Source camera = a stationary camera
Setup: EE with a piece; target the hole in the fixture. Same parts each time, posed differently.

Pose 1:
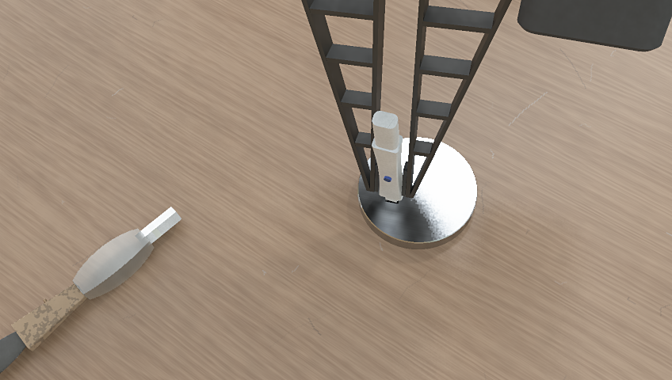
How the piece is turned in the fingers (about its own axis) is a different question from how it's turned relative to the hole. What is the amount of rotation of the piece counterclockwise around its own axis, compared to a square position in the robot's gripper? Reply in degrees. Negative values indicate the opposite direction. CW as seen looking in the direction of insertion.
-6

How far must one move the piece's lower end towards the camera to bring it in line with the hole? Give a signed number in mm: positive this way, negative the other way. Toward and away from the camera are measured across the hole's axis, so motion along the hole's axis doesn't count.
0.0

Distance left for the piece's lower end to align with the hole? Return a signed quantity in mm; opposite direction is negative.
0.0

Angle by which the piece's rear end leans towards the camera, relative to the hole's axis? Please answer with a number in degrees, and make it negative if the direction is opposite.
3

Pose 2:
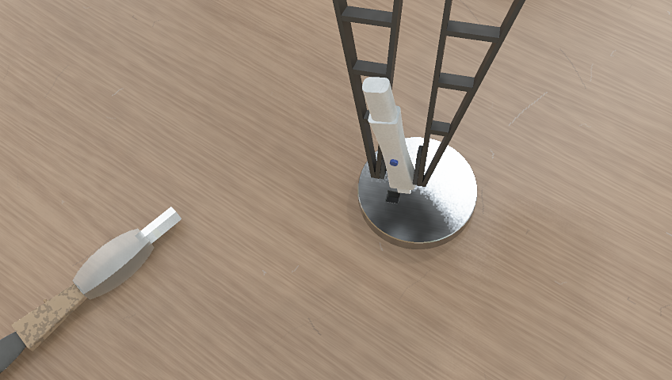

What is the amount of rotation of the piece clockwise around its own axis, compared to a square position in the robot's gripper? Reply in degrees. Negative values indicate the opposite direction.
0

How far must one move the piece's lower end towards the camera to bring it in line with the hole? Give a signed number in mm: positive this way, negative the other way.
-7.0

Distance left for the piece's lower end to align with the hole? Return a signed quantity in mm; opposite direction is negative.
5.0

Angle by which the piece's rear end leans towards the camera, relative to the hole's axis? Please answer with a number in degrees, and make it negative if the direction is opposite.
-2

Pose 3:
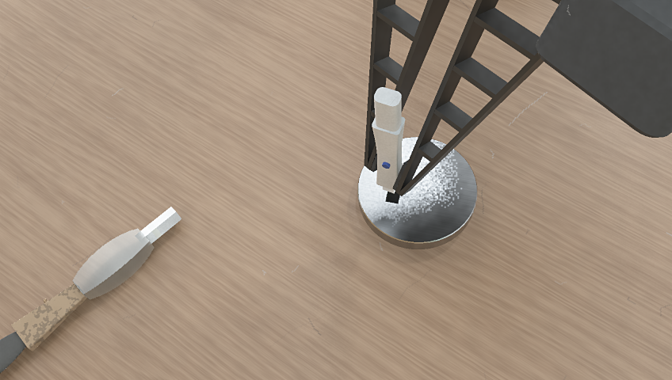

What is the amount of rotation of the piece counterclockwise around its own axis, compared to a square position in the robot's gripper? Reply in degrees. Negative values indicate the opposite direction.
22

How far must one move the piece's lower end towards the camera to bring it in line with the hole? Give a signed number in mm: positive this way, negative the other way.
-3.0

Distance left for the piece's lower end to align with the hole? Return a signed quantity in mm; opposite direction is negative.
-1.2

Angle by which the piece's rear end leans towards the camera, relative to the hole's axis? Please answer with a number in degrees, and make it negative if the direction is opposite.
1

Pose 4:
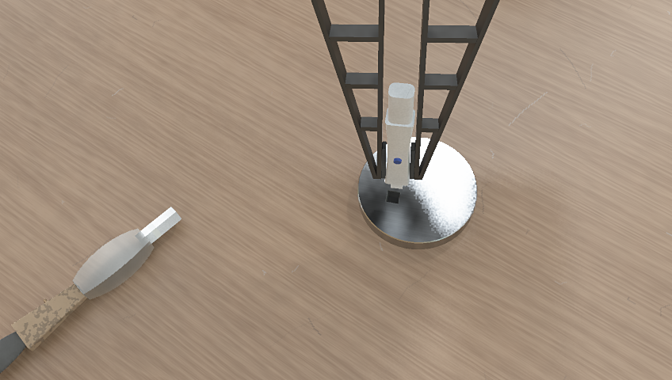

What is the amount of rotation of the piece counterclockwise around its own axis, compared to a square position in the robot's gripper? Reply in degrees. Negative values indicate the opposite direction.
-5

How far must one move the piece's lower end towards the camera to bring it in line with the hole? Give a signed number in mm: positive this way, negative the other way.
1.1

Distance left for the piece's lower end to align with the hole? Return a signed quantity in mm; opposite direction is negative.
1.5

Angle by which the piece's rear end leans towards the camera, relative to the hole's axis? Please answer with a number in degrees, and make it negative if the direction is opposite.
0

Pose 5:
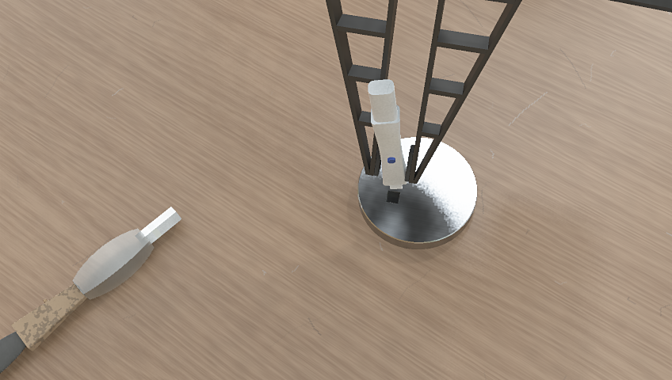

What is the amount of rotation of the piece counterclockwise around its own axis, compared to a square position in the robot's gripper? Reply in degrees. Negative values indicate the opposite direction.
12

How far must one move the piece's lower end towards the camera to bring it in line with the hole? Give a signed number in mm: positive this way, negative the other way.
-0.3

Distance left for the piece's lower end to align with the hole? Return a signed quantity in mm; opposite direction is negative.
1.1

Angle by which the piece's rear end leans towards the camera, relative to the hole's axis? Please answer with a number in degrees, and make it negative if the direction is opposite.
-1
